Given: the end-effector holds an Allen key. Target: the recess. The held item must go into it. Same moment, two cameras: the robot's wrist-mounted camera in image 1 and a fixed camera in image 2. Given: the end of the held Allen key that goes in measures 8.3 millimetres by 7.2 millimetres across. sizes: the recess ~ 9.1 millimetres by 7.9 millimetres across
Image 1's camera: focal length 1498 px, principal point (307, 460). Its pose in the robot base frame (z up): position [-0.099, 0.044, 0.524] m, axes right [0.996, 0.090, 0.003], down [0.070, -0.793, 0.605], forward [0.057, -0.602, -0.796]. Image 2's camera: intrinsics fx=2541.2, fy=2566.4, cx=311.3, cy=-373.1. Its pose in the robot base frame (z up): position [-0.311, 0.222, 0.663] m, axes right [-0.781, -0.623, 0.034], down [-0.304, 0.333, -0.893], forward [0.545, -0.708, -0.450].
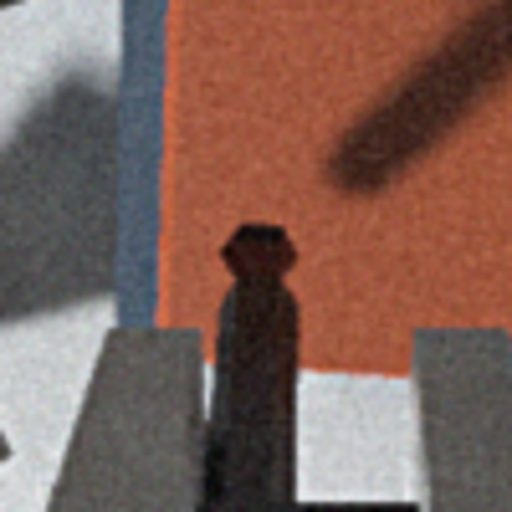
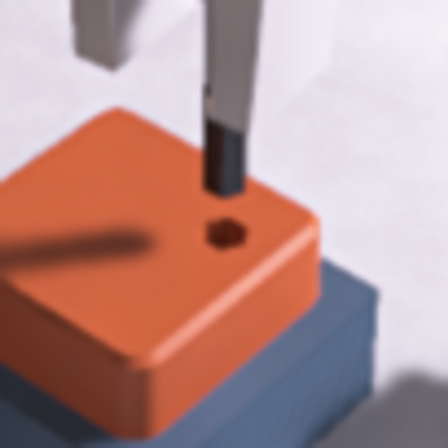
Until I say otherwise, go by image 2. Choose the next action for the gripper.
Roll the Allen key 5 deg clockwise, as seen from its tail end. Then push it straight in.
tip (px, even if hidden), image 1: (259, 301)
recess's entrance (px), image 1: (259, 255)
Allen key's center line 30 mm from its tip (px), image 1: (250, 473)
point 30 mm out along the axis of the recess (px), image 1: (252, 412)
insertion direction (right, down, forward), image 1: [0.00, -0.61, 0.80]
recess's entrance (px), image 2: (224, 233)
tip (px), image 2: (224, 186)
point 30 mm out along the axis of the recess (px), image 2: (227, 88)
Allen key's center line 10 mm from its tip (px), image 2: (225, 138)
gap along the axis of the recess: 9.8 mm
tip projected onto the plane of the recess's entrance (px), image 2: (223, 233)
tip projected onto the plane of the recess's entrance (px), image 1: (261, 255)
